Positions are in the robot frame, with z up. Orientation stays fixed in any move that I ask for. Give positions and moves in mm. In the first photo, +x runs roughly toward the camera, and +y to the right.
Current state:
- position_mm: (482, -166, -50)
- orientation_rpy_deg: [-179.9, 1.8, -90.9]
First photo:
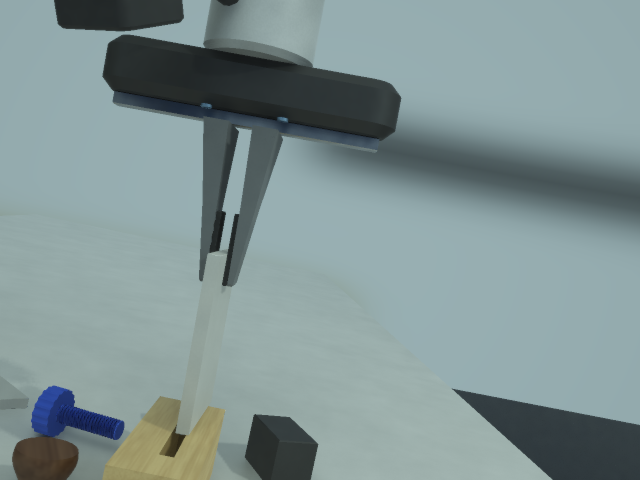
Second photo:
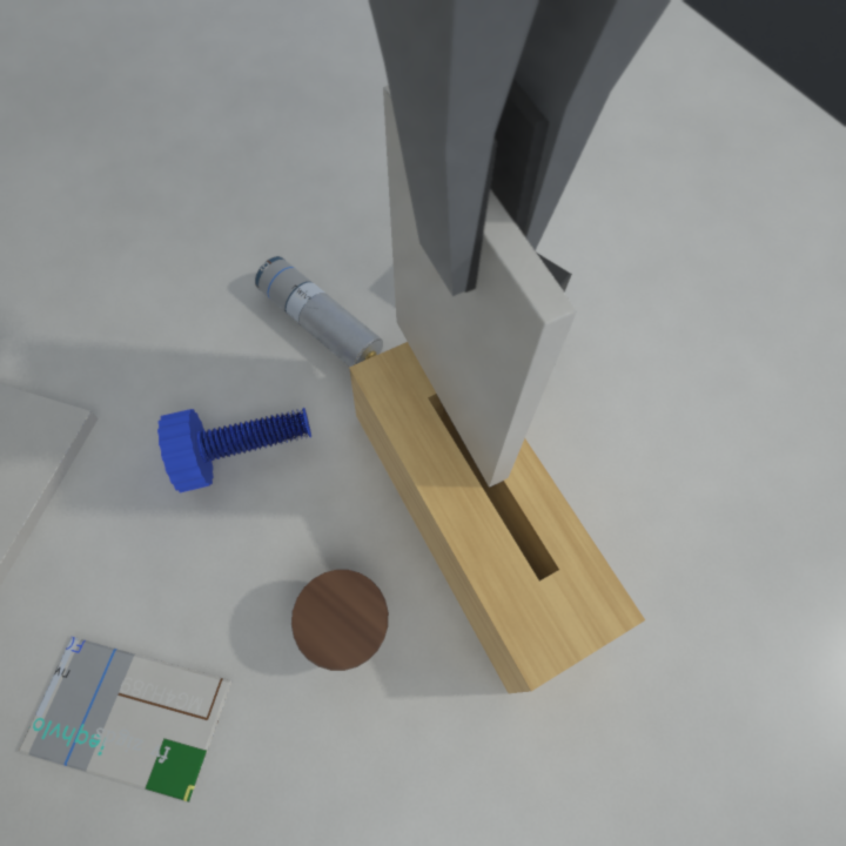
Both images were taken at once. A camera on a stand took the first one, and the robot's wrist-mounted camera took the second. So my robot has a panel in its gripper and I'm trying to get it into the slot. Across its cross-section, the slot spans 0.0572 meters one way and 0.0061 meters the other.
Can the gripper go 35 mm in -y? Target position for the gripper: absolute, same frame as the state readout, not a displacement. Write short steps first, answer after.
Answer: Now at (482, -166, -50)
Move by (0, -35, 0)
x: 482 + 0 = 482
y: -166 - 35 = -201
z: -50 + 0 = -50
=> (482, -201, -50)
